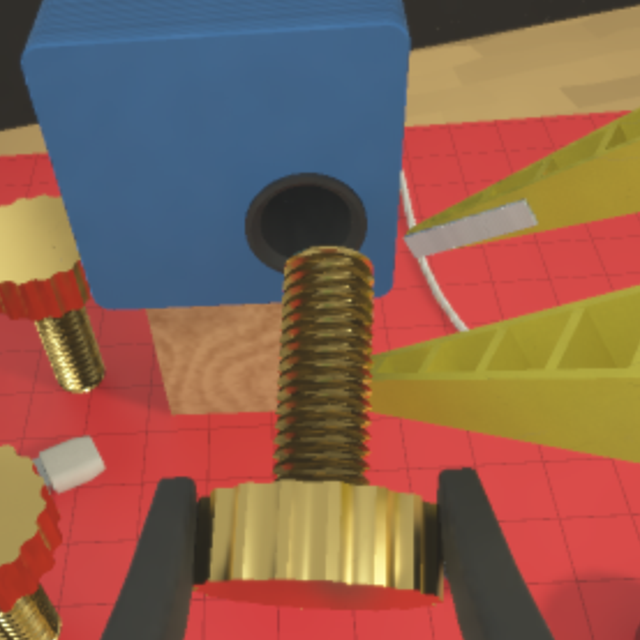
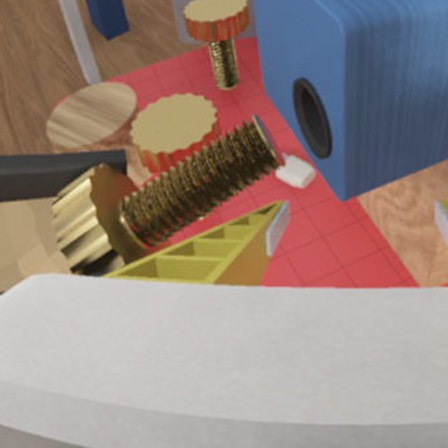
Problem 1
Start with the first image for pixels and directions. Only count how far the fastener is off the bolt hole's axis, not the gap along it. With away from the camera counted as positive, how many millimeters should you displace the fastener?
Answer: 1.5 mm

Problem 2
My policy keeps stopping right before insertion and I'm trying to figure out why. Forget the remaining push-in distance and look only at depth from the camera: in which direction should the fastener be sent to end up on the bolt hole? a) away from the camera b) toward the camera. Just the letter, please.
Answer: a

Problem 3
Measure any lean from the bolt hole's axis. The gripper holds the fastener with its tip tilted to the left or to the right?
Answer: The tip is tilted to the right.

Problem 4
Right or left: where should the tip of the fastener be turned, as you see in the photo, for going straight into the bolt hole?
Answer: left

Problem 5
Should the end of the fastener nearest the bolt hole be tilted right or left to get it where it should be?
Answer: left

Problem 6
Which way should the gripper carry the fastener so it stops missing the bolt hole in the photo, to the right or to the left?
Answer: It should carry it to the left.

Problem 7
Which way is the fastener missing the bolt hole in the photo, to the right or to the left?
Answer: It's missing it to the right.

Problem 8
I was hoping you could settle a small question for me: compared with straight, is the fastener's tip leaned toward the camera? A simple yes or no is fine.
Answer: Yes

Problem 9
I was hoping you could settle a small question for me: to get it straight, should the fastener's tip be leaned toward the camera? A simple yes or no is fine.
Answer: No

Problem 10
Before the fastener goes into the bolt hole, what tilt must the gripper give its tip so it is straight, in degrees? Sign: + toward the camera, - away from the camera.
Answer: -21°
